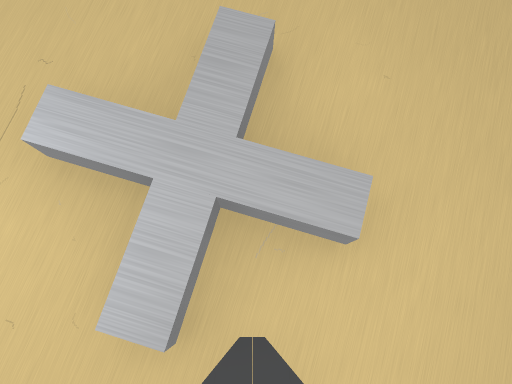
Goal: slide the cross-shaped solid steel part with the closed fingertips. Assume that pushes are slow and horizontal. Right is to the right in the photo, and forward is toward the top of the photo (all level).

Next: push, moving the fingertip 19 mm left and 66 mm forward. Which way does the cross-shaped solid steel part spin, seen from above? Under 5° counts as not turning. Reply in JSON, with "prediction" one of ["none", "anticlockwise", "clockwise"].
{"prediction": "none"}

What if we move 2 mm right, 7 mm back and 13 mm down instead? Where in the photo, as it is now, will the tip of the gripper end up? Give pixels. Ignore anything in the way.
[256, 364]
